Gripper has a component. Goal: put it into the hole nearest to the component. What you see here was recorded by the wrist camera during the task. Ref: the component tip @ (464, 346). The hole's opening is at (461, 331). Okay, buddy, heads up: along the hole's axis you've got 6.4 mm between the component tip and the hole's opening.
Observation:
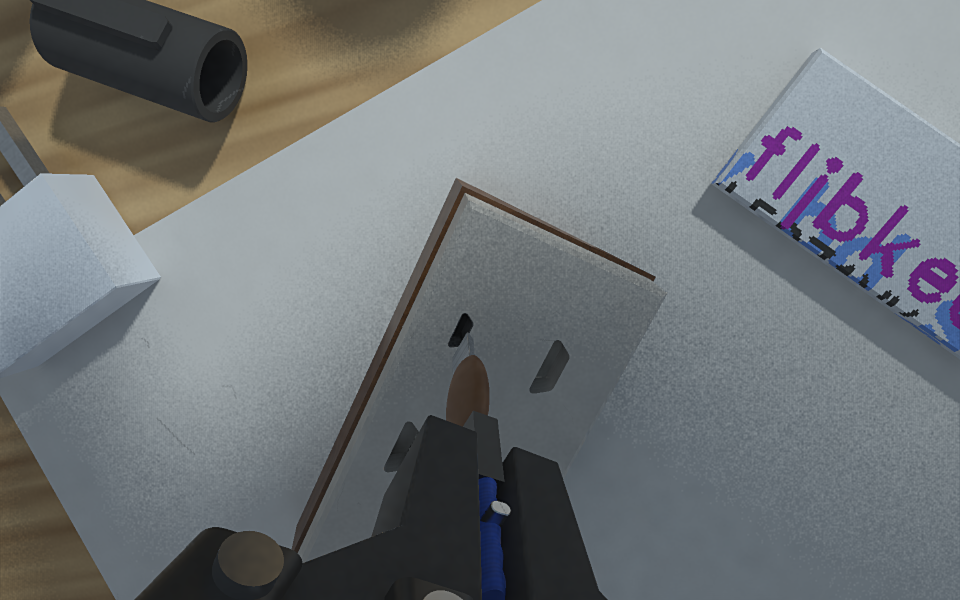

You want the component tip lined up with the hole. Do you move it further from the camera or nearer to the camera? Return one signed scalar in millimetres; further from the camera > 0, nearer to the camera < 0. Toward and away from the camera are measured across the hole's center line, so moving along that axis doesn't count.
-0.1
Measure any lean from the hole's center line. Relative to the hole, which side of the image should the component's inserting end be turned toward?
Left
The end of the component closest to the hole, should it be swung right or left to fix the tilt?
It should be swung left.
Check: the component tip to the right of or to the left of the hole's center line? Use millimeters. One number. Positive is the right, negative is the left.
0.0
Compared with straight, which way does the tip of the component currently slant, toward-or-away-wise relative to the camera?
Toward the camera
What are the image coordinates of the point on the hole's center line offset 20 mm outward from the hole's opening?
(470, 381)
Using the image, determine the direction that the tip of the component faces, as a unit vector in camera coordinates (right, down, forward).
[-0.05, -0.54, 0.84]
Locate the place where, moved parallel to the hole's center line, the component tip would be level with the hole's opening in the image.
(461, 332)
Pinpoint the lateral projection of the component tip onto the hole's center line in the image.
(464, 345)
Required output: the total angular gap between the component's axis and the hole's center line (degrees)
16 degrees
